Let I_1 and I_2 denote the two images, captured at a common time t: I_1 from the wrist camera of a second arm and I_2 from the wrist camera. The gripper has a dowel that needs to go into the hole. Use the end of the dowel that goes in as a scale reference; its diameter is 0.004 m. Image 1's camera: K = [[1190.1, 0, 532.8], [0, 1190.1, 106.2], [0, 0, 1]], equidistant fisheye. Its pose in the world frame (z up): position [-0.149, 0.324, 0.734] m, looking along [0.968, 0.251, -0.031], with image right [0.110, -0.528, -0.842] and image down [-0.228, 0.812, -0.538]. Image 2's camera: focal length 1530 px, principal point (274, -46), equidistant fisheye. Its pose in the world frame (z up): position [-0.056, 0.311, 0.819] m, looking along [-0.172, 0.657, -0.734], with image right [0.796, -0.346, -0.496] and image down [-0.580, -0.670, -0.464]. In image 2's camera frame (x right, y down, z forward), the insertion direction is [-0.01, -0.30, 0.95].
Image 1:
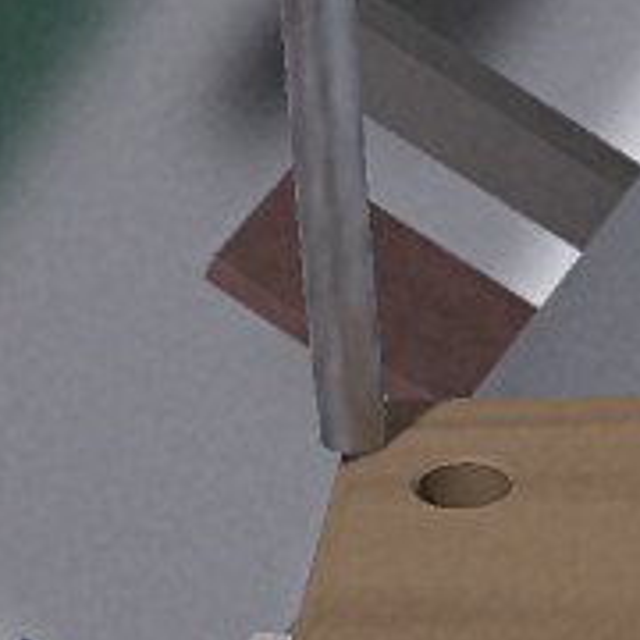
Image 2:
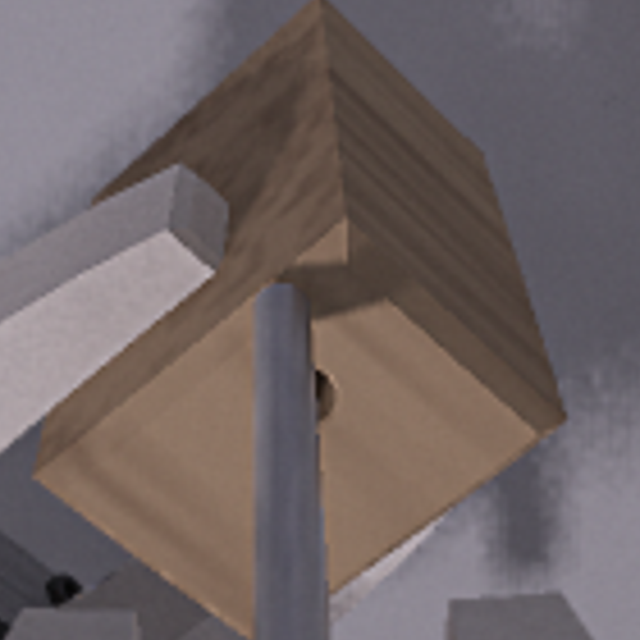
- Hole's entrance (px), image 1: (463, 481)
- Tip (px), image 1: (354, 437)
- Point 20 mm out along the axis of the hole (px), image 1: (443, 133)
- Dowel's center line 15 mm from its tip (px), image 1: (332, 198)
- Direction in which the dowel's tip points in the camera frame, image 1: [0.03, 0.97, 0.23]
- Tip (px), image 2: (281, 307)
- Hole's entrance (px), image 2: (300, 399)
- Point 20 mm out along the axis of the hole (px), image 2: (308, 578)
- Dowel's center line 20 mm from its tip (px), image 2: (287, 479)
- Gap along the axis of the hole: 0 mm
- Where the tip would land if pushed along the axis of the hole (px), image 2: (281, 305)
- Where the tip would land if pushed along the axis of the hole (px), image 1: (354, 442)
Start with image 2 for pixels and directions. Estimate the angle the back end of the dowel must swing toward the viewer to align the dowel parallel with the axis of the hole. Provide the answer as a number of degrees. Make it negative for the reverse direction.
0.0
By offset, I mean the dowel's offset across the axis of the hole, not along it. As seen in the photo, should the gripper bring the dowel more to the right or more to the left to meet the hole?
It should bring it more to the right.
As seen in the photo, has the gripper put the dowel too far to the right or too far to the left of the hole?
It has put it too far to the left.
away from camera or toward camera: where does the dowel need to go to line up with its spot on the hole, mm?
away from camera, 8 mm
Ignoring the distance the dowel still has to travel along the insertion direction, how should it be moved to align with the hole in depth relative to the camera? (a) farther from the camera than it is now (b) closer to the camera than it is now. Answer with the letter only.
a
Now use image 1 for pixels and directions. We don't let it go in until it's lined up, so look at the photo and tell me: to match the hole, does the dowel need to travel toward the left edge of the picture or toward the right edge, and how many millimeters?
Toward the right edge, 6 mm
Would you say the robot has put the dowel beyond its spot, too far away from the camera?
Yes
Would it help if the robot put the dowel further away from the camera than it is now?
No
